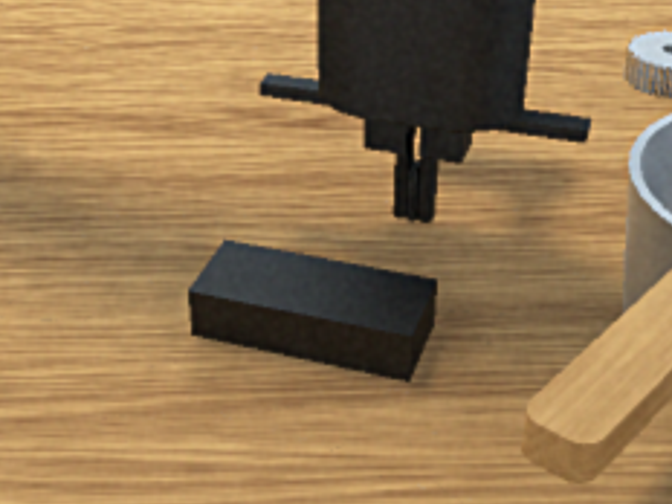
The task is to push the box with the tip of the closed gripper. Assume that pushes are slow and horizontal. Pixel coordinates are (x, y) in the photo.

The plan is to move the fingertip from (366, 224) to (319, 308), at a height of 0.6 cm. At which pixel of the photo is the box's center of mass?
(313, 307)

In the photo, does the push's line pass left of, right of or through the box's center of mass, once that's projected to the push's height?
Through it

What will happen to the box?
It slides along with almost no turn.
